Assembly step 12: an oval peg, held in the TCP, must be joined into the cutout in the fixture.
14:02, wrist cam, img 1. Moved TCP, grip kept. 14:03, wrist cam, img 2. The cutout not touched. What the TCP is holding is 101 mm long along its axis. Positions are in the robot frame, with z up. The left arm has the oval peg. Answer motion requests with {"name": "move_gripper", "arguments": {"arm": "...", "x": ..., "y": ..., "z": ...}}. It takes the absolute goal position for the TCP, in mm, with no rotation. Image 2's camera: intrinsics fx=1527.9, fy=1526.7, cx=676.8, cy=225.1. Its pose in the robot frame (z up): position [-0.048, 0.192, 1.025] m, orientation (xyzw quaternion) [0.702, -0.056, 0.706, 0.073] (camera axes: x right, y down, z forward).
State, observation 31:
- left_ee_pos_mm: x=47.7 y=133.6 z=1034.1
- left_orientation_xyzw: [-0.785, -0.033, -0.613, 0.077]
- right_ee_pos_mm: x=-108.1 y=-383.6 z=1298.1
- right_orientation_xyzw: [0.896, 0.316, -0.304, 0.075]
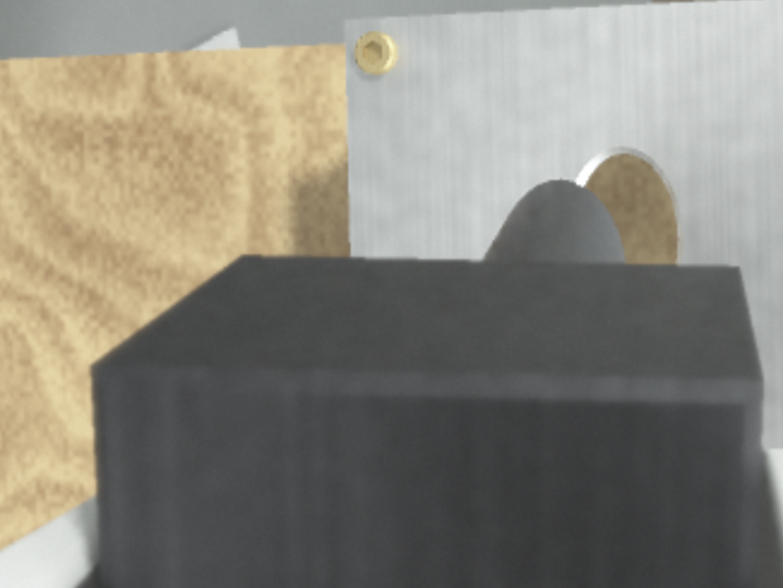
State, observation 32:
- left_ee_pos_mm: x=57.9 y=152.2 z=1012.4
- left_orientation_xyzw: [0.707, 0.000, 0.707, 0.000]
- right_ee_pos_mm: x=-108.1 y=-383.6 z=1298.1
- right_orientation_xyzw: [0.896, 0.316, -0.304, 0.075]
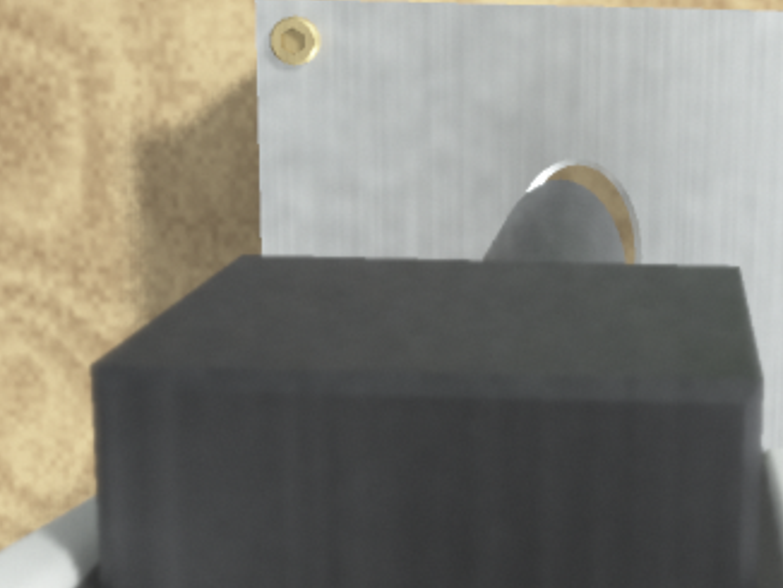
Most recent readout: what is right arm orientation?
[0.896, 0.316, -0.304, 0.075]

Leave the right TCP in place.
{"name": "move_gripper", "arguments": {"arm": "right", "x": -108.1, "y": -383.6, "z": 1298.1}}

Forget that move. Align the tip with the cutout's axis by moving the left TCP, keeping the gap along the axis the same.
{"name": "move_gripper", "arguments": {"arm": "left", "x": 57.9, "y": 149.0, "z": 1012.5}}
